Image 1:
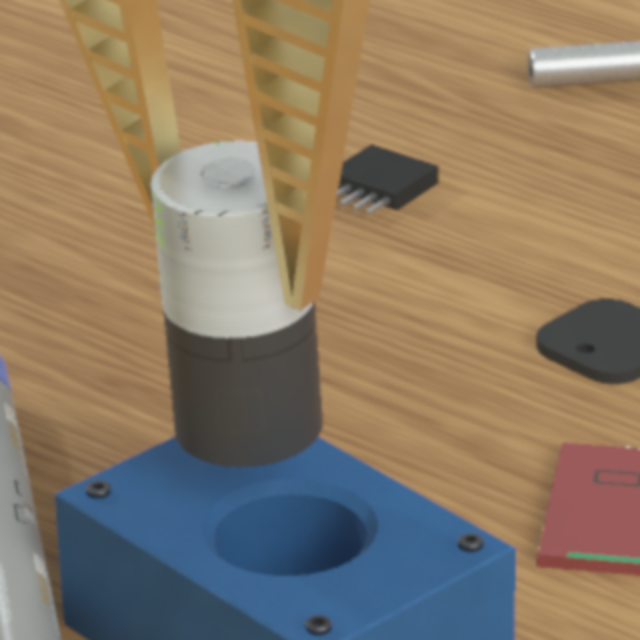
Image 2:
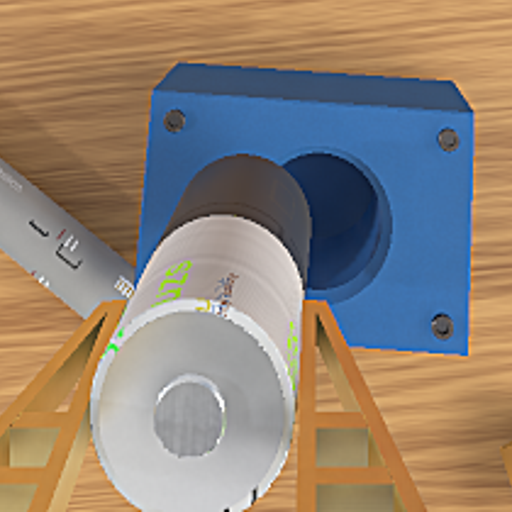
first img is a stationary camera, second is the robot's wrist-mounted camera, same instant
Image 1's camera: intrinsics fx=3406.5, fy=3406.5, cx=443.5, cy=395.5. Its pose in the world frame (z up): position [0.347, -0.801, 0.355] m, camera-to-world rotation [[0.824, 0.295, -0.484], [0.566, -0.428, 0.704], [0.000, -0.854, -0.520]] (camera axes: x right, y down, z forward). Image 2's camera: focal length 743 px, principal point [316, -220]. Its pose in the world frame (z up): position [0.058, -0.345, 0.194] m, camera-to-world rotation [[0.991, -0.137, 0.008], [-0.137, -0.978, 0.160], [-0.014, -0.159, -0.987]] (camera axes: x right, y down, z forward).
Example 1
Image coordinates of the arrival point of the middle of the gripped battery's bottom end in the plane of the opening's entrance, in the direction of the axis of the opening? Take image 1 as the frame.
[250, 485]
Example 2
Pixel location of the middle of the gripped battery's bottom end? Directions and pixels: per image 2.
[243, 224]
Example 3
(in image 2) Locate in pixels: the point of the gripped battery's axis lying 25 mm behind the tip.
[222, 298]
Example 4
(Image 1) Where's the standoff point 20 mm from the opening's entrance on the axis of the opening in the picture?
[287, 428]
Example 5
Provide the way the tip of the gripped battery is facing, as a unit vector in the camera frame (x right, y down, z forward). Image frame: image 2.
[0.03, 0.12, 0.99]
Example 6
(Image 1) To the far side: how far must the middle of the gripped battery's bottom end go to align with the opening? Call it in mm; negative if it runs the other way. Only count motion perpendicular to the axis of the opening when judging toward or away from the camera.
-13
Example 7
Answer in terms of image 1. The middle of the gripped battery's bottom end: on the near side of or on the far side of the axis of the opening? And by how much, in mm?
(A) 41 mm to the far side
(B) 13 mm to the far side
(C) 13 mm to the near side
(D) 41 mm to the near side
B
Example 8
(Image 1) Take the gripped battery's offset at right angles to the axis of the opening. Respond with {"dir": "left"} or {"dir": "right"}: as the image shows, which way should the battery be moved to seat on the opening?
{"dir": "right"}
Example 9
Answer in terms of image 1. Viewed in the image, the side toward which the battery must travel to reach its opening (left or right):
Right
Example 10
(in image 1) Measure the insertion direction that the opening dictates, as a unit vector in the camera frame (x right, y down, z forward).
[0.00, 0.85, 0.52]
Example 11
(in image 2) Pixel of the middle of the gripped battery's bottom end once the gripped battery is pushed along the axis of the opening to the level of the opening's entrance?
[249, 199]
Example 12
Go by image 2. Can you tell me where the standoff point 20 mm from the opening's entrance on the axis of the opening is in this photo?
[316, 272]
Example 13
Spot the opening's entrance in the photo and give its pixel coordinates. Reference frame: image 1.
[290, 526]
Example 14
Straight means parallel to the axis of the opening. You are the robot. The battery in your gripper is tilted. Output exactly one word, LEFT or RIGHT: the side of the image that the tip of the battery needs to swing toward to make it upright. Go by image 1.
LEFT
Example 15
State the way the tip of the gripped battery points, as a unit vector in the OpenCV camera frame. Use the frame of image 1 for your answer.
[0.04, 0.85, 0.53]
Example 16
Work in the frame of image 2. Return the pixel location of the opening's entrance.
[318, 224]
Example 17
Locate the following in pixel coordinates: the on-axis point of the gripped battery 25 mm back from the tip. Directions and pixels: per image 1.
[239, 305]
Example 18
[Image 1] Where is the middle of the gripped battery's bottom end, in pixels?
[248, 428]
